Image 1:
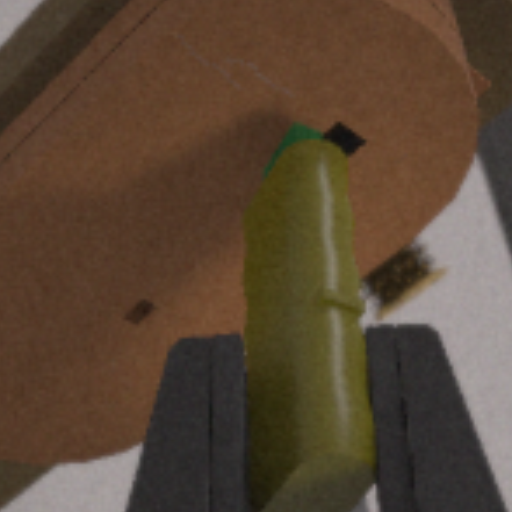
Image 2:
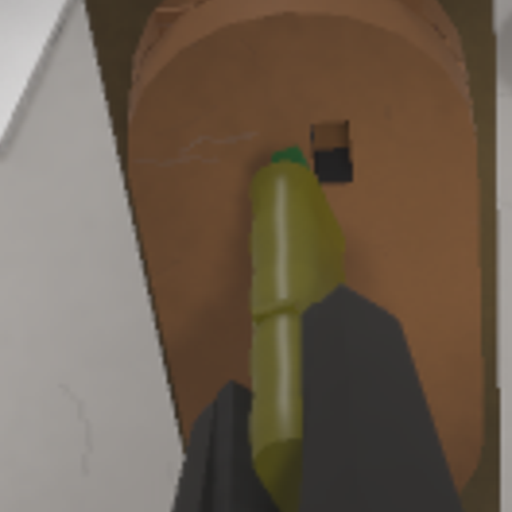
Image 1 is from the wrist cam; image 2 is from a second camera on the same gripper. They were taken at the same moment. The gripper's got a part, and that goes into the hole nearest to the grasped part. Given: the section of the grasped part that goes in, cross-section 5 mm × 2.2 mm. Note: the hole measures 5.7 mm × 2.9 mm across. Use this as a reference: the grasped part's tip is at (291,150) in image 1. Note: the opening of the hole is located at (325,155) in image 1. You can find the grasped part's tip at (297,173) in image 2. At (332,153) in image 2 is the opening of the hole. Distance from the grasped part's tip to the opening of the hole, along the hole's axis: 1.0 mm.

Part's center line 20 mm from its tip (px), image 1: (303,359)
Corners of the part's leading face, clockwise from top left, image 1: (294,119), (321,130), (289,179), (262,170)
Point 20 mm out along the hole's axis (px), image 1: (343,358)
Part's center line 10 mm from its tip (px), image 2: (299,263)
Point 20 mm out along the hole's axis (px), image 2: (340,341)
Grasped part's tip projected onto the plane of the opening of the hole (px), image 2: (297,164)
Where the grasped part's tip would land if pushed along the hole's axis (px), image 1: (291,141)
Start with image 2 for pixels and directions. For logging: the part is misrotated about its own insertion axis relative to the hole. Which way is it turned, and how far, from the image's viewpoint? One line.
counterclockwise 16 degrees
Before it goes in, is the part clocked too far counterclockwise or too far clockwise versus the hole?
counterclockwise
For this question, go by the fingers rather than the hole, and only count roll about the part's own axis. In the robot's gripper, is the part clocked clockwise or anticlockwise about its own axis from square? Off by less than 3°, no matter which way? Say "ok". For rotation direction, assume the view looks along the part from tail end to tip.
Clockwise
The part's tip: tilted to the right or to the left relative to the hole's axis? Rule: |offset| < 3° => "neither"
neither
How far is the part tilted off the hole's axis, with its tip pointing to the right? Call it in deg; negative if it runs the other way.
0
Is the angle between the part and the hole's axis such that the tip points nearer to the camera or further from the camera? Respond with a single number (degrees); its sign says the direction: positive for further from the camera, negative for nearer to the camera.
0
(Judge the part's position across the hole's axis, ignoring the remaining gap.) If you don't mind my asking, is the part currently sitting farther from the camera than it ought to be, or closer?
farther
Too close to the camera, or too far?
Too far.
